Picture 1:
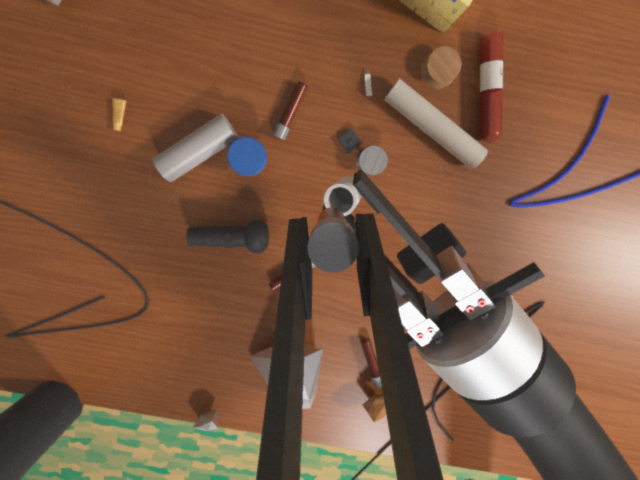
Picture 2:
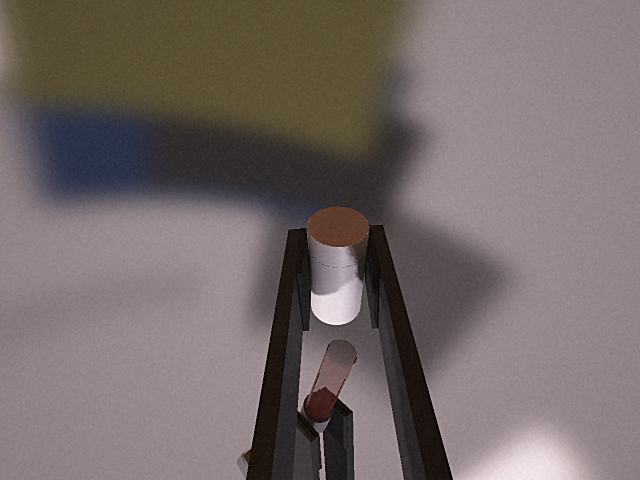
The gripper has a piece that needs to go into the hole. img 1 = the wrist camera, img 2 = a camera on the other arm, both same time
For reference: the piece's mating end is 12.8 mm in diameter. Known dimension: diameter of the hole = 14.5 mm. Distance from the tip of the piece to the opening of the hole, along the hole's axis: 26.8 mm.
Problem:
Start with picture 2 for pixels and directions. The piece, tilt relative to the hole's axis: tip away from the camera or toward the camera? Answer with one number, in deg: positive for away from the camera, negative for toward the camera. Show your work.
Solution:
Tip at (342, 351)
50 mm back along its center line: (318, 407)
If it were straight, that would be at (339, 403)
The difference has a component of 6.5 px toward the camera
At about 2.05 px/mm, that's 6.5 / 2.05 = 3.2 mm
Its rear end leans asin(3.2 / 50) = 4° that way, so its tip points away from the camera
=> +4

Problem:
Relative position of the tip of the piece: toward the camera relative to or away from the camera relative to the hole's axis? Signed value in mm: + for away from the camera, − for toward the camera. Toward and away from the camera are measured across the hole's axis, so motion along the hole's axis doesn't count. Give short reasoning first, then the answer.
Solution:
Picture 2: tip at (342, 351), hole at (335, 303)
Picture 1: tip at (331, 220), hole at (340, 200)
Let g be the gap along the axis, d the offset away from picture 2's camera, and s the offset to the right in picture 2
s ≈ 3.5 mm
In picture 2 it looks 19.0 mm out along the axis: 0.6 g - 0.8 d + 0.02 s = 19.0
In picture 1 it looks 3.4 mm across the axis (right is positive): -1.0 d - 0.06 s = 3.4
Solving: g = 26.7 mm, d = -3.6 mm
=> -3.6

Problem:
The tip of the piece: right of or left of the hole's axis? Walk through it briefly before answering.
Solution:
Tip at (342, 351), hole at (335, 303)
Gap along the axis ≈ 26.8 mm
Pushed straight in, it lands at (345, 312)
Its miss has a component of 9.7 px right
Scale that way ≈ 2.81 px/mm
Offset = 9.7 / 2.81 = 3.5 mm
=> right

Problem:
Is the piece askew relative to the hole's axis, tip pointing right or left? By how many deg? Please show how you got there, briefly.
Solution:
Tip at (342, 351)
50 mm back along its center line: (318, 407)
If it were straight, that would be at (339, 403)
The difference has a component of 20.4 px left
At about 2.01 px/mm, that's 20.4 / 2.01 = 10.1 mm
Its rear end leans asin(10.1 / 50) = 12° that way, so its tip points right
=> right, 12°
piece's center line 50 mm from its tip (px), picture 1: (332, 239)
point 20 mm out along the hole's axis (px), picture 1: (333, 207)
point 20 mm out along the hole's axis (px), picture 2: (334, 334)
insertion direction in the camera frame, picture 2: [-0.01, -0.73, -0.69]
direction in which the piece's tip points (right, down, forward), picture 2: [0.20, -0.75, -0.64]
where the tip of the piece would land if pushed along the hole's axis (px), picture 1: (340, 209)
